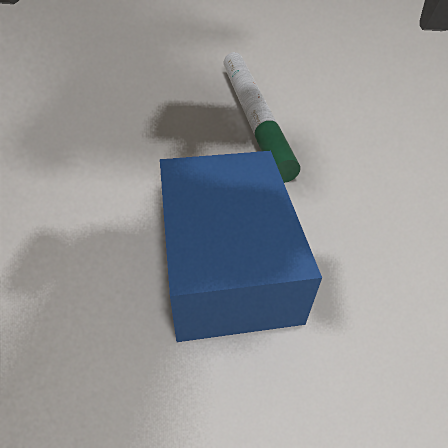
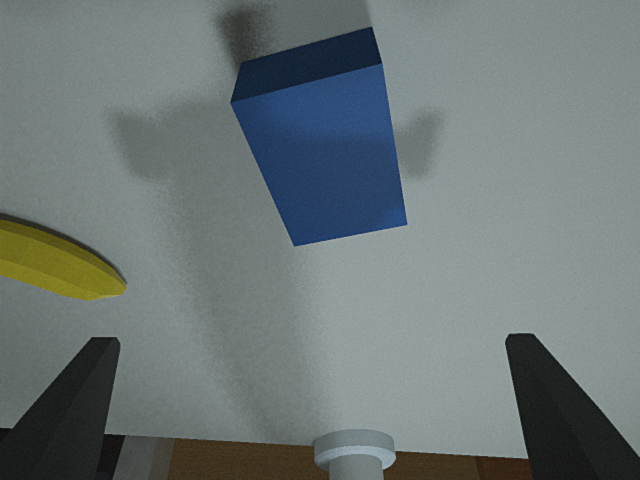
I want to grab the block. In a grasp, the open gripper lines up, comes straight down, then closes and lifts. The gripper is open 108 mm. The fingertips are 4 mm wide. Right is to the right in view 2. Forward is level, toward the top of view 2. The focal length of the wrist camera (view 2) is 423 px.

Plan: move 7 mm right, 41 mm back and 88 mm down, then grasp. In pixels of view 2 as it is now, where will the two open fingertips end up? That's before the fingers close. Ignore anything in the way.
(218, 225) and (437, 224)

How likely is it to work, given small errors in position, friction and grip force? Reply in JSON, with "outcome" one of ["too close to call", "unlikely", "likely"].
{"outcome": "unlikely"}
